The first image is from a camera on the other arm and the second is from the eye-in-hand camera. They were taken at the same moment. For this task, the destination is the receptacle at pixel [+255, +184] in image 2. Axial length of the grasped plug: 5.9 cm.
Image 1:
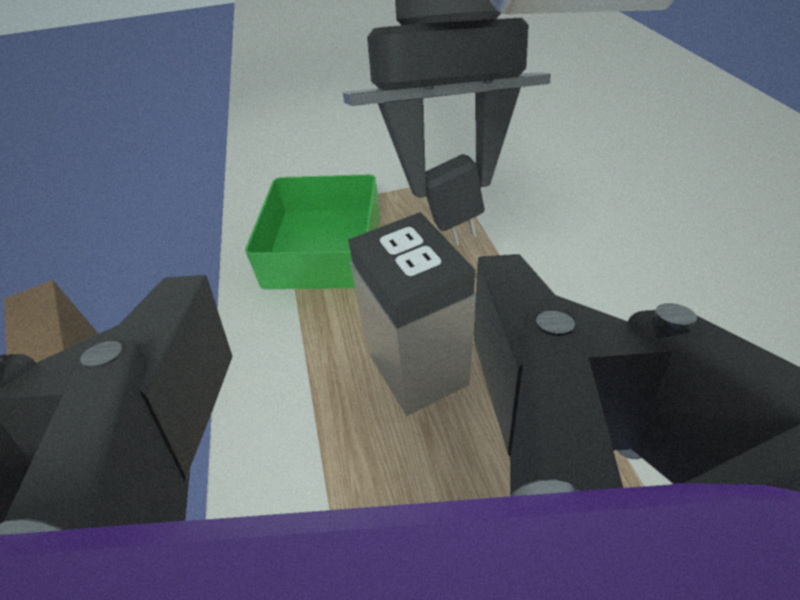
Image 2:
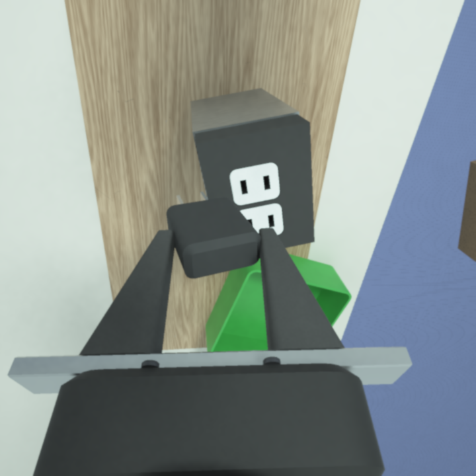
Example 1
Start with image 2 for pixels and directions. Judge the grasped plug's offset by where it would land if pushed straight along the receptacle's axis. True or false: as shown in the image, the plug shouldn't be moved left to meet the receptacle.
True
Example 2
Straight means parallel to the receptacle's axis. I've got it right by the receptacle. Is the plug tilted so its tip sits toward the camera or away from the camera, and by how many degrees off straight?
Tip toward the camera, 4°
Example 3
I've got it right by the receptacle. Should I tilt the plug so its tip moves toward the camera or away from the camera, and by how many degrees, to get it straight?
Tip away from the camera, 4°
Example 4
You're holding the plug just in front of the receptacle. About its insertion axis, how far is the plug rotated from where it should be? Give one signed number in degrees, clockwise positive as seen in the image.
+8°
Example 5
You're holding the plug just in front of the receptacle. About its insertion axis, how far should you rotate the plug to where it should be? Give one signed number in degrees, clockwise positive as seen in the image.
-8°
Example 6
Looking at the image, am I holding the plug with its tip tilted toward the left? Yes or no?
Yes
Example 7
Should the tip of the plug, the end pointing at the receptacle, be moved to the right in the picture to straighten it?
Yes
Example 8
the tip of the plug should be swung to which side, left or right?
right
